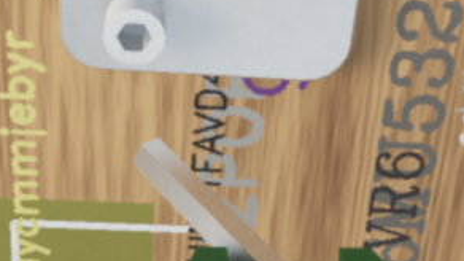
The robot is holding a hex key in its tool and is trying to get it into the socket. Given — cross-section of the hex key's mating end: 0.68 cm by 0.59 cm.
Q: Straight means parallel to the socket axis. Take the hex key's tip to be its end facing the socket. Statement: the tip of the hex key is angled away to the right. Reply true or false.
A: false
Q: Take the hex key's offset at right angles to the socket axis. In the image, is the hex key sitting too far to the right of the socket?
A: Yes
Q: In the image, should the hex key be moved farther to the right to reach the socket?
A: No
